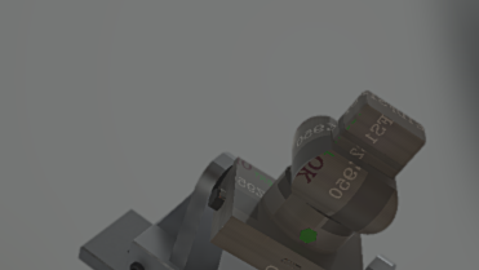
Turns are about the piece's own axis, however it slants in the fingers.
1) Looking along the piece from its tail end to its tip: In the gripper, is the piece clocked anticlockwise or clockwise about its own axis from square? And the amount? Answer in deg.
clockwise, 32°
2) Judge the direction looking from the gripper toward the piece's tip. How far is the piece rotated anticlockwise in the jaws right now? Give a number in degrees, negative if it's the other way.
-32
